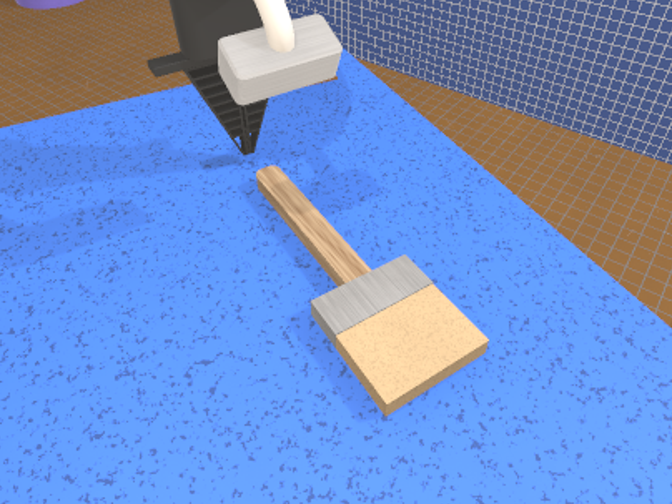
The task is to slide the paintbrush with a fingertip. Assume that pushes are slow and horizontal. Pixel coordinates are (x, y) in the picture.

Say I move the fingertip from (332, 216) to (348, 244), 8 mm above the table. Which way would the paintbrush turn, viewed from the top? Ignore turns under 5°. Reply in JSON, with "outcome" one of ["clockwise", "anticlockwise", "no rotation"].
{"outcome": "no rotation"}
